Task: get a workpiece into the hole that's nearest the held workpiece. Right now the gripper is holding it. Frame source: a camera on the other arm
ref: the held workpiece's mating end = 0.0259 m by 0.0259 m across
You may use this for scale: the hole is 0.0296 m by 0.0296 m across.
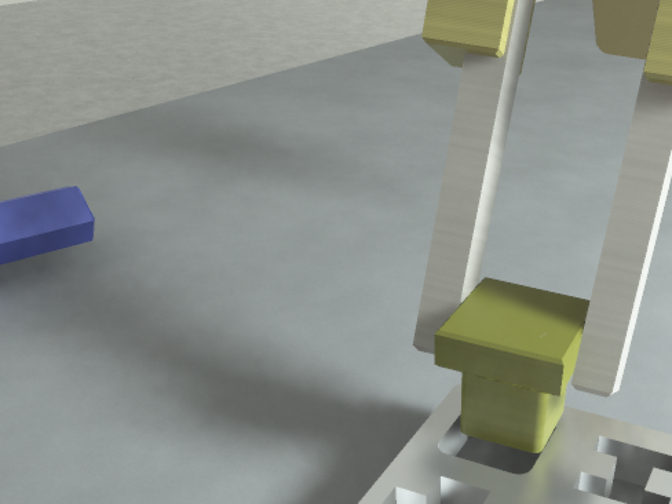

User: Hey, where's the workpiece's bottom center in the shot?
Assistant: [513, 419]

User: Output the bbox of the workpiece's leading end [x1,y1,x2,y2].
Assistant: [457, 388, 565, 454]

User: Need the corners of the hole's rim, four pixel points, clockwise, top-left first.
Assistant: [472, 397], [559, 421], [526, 477], [432, 449]

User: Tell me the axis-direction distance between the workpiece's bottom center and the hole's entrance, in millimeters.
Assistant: 2 mm

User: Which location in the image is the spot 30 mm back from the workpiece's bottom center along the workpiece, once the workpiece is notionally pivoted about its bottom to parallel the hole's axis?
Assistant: [519, 334]

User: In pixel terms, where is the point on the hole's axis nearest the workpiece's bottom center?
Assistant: [498, 430]

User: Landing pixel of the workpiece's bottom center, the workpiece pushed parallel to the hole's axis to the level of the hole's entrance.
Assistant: [512, 424]

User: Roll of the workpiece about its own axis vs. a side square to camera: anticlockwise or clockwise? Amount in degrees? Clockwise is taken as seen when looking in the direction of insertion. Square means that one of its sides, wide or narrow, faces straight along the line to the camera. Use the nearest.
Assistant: clockwise, 17°

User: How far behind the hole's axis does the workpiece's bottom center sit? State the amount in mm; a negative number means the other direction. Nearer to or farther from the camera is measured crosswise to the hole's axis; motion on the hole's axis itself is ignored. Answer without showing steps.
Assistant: +6

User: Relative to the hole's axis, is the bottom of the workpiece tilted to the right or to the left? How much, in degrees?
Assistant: 0°

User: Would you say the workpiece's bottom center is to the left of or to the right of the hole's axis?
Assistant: right

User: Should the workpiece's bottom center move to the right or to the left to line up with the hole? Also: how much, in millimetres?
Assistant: left, 4 mm

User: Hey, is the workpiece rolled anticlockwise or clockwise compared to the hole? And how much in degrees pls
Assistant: anticlockwise, 2°
